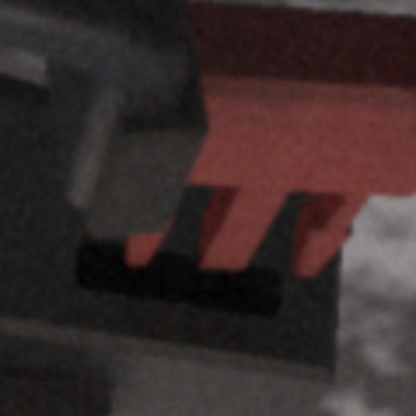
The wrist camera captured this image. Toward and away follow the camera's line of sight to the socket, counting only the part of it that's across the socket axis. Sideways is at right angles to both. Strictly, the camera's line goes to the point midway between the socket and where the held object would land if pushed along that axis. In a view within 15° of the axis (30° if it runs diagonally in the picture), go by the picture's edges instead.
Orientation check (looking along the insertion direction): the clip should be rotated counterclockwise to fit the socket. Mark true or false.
False
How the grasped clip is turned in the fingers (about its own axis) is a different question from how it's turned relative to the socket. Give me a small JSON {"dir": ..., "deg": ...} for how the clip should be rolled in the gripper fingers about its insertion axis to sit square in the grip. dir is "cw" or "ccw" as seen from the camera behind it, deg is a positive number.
{"dir": "ccw", "deg": 9}
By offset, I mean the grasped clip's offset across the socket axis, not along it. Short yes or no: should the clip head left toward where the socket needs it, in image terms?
Yes
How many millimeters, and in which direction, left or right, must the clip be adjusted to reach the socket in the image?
2.1 mm, left
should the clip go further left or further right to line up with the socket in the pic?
further left
